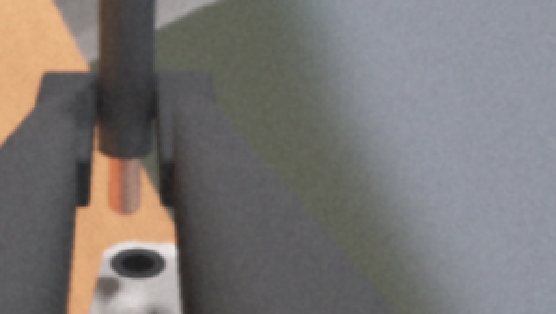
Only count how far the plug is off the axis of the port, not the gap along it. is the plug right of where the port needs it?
no

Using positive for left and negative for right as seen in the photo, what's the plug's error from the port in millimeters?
+2.4 mm

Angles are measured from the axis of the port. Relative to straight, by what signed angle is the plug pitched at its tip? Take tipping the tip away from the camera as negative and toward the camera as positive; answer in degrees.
+5.3°

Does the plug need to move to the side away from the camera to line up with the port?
No

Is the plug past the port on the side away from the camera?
Yes
